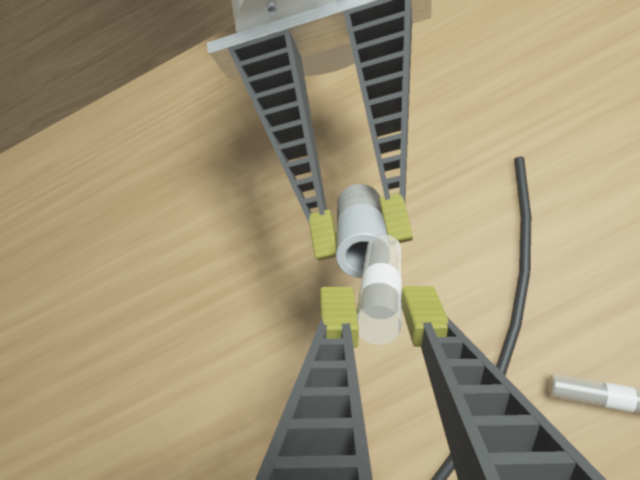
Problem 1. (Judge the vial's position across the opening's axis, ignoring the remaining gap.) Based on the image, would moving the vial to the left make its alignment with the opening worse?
No
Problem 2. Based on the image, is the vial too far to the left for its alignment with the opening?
No
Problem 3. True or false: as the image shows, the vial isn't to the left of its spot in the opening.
True
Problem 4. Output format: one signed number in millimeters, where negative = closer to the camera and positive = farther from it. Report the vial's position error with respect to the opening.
-4.4
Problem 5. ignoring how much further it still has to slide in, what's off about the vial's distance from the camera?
it's too close
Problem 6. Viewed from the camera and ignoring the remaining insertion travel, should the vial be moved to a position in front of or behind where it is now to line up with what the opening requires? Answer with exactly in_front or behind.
behind
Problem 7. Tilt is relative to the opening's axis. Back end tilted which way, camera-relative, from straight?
Toward the camera.
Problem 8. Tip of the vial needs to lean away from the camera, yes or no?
No
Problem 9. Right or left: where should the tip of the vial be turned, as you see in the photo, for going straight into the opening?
left
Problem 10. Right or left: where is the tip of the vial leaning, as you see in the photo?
right
